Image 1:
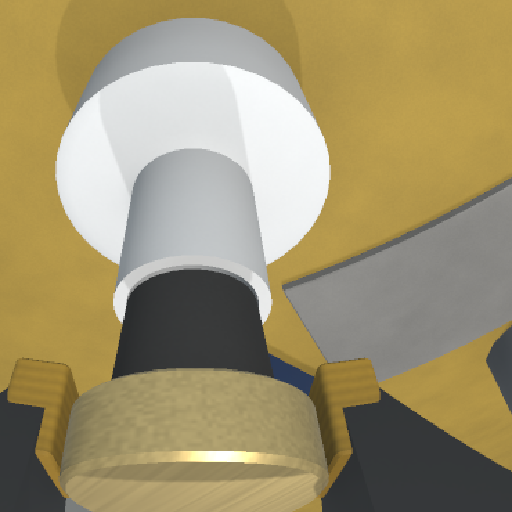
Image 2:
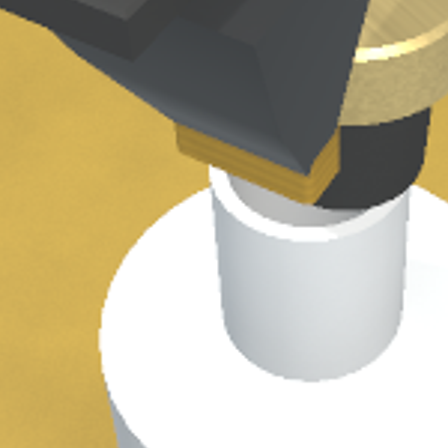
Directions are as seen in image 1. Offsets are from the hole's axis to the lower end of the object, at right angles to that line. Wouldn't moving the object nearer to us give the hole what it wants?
No
